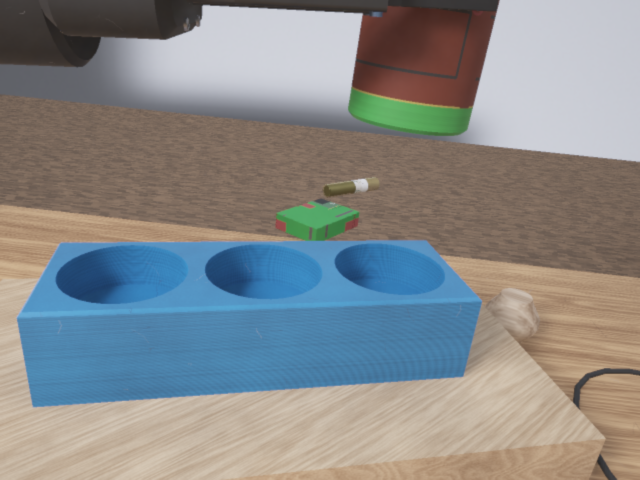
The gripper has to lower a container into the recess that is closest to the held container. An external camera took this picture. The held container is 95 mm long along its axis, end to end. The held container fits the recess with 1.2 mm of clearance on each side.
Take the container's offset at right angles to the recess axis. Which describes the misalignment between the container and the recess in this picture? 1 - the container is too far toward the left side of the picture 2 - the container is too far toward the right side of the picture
1
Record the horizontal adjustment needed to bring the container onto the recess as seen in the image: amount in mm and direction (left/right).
3.0 mm right
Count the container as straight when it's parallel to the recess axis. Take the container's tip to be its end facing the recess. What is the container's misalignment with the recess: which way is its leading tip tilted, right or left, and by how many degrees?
Left, 3 degrees
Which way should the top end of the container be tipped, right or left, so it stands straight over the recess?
It should be tipped left.
